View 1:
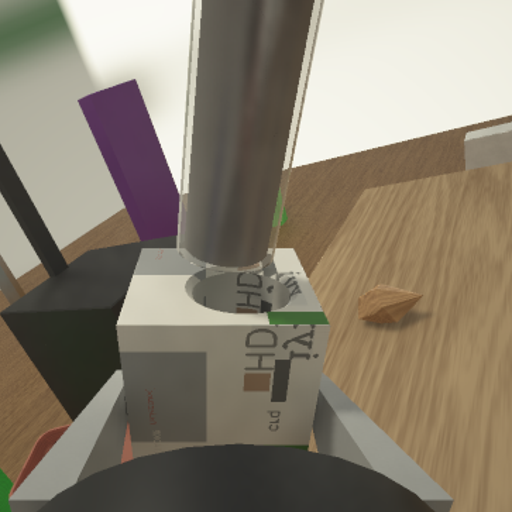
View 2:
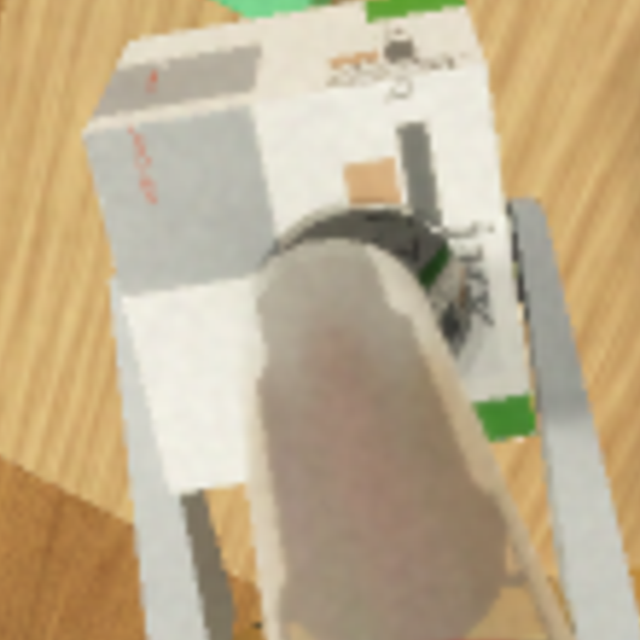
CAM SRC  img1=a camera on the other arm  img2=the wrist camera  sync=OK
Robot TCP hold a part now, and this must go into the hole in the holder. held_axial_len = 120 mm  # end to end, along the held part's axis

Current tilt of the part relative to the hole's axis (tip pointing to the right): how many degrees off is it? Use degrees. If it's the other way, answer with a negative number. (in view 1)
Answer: -5.5
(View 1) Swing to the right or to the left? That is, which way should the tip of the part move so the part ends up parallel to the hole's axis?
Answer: Right
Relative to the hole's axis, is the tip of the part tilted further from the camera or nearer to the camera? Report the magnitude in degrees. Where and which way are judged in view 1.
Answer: 1.0° further
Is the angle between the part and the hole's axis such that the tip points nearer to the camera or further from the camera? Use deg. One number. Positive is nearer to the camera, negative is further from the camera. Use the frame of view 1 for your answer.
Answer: -1.0
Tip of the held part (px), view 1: (224, 254)
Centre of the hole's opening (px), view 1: (241, 286)
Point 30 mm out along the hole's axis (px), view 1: (246, 179)
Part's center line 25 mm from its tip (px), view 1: (236, 161)
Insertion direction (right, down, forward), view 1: [0.00, 0.84, 0.54]
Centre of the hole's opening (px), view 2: (368, 315)
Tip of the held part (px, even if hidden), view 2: (331, 336)
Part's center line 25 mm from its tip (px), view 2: (351, 408)
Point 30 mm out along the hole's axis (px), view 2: (372, 396)
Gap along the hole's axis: 0.95 cm
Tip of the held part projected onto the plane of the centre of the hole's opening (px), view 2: (331, 312)
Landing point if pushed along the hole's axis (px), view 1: (224, 284)
